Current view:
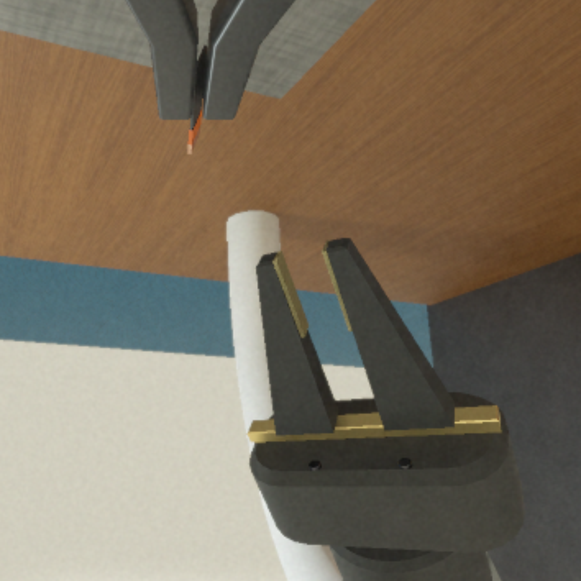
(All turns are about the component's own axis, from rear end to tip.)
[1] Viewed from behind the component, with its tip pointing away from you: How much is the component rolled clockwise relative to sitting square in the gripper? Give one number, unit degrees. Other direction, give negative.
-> +20

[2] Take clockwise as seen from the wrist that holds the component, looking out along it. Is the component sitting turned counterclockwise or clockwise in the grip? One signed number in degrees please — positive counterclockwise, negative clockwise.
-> -20

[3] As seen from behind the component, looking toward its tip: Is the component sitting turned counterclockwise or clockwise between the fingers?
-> Clockwise
